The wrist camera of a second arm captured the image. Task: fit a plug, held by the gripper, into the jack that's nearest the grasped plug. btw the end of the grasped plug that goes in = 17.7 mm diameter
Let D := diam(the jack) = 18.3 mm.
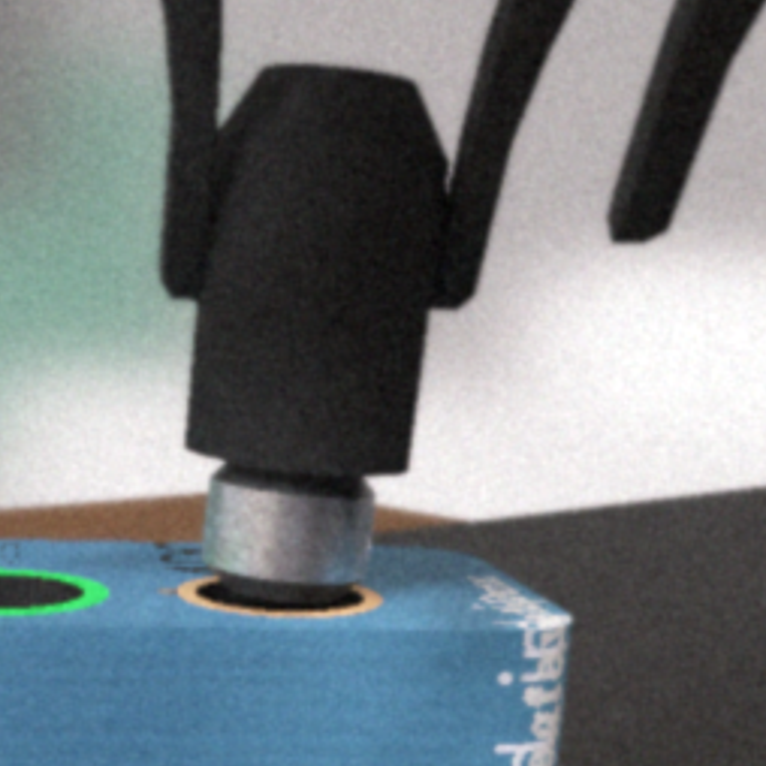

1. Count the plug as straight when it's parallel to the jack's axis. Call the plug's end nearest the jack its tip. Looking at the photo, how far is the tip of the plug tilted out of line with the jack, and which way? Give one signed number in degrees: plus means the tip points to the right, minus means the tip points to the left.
-3.5°

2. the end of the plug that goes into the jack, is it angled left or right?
left
